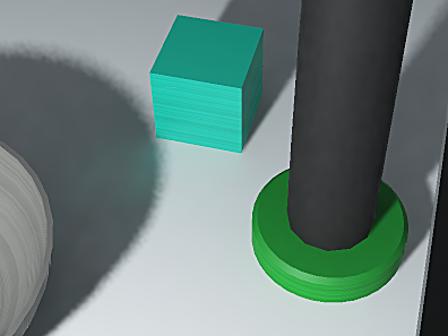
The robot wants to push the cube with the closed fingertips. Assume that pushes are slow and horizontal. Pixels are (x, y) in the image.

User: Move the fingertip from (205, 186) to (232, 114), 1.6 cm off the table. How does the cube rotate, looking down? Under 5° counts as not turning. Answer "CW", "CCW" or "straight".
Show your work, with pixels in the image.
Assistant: In the image, it goes mostly up.
The center of mass is at (209, 83). Projected to the push's height, it's at (209, 98).
The push's line passes right of the center of mass.
Pushing up, right of the center of mass, turns it counterclockwise.
Answer: CCW
